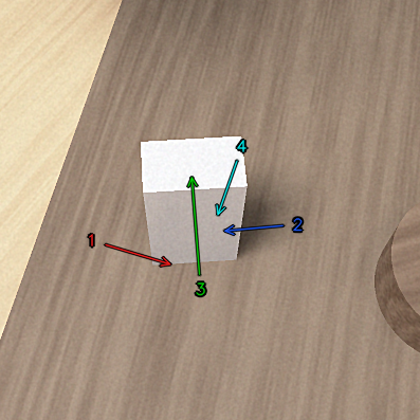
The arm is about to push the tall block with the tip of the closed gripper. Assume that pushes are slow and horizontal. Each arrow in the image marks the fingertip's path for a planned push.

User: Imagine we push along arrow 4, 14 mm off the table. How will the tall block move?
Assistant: It slides, and turns clockwise by about 25° (seen from above).
